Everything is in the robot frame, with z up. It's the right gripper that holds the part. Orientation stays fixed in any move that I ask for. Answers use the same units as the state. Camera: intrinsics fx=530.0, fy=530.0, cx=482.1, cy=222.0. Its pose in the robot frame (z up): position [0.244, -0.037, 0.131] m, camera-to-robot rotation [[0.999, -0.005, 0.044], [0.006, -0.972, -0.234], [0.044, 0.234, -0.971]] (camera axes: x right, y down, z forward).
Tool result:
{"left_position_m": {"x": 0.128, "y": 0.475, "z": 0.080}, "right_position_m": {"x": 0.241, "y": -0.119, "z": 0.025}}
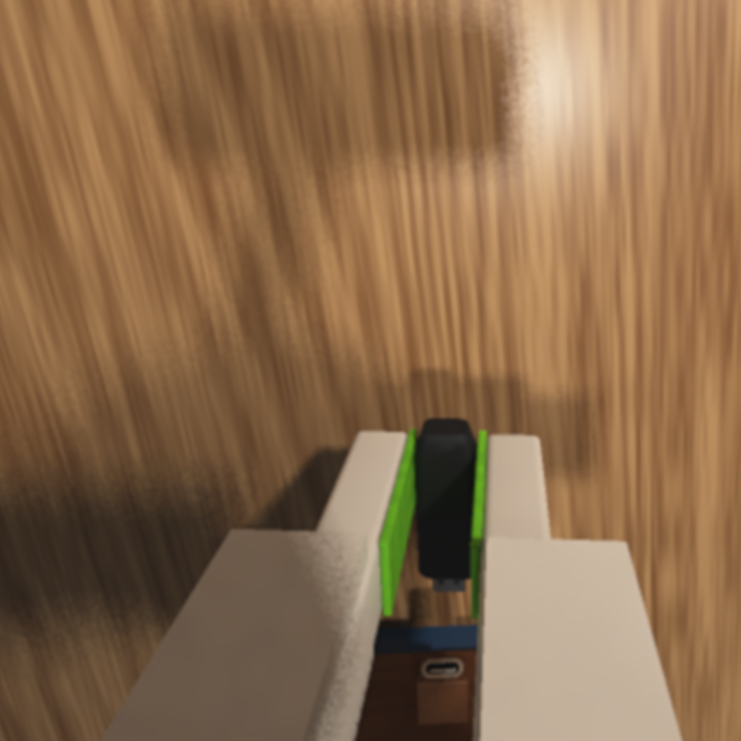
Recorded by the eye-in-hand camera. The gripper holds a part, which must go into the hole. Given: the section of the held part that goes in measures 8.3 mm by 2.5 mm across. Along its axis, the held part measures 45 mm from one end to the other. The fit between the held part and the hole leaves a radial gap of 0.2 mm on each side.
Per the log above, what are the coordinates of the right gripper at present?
{"x": 0.241, "y": -0.119, "z": 0.025}

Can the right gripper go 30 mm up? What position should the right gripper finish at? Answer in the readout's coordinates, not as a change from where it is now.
{"x": 0.241, "y": -0.119, "z": 0.055}
